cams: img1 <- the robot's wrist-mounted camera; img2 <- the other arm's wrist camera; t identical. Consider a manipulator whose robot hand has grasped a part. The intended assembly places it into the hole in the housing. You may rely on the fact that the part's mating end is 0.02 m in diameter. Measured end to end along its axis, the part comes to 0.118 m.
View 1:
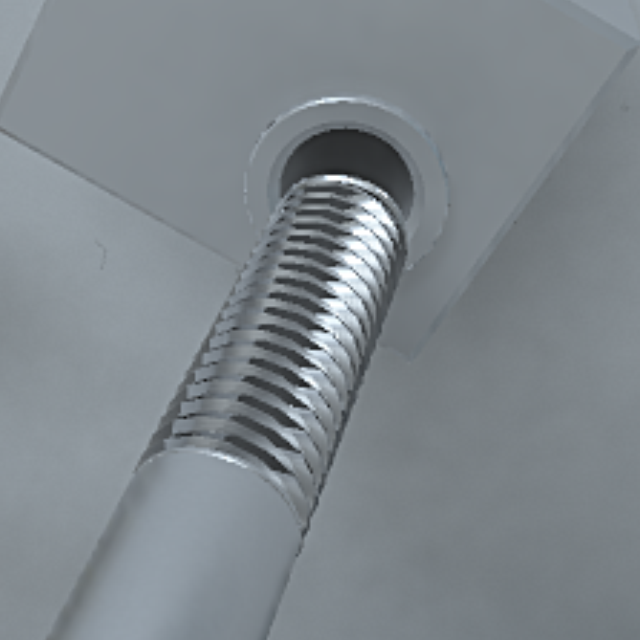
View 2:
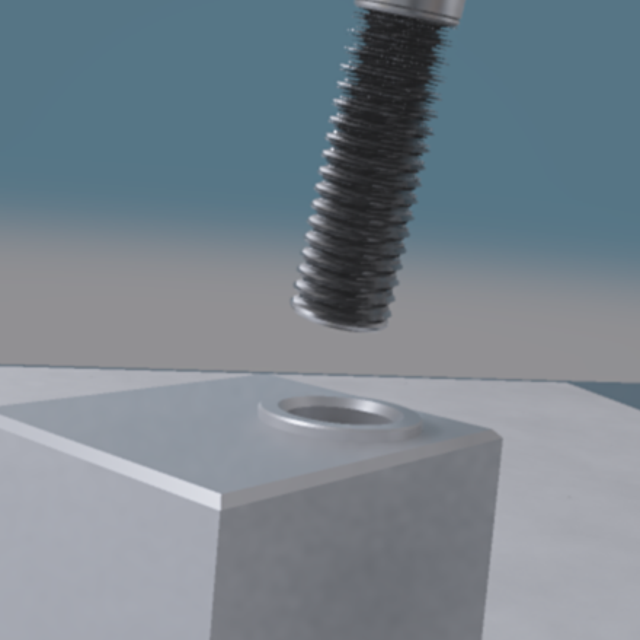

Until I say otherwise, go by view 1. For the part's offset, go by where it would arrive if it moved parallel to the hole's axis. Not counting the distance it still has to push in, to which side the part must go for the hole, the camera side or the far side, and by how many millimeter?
To the far side, 2.5 mm.

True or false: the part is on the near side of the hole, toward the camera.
True

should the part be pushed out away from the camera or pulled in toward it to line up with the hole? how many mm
pushed out away from the camera, 2.5 mm

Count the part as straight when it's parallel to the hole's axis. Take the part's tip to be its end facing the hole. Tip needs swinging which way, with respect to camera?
Away from the camera.

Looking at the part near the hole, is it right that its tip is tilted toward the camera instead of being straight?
Yes

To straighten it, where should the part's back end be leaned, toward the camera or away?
It should be leaned toward the camera.

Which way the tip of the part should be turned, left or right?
It should be turned to the left.

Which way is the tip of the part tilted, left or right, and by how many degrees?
Right, 5 degrees

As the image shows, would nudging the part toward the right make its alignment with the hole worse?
Yes

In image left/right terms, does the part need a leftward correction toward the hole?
Yes
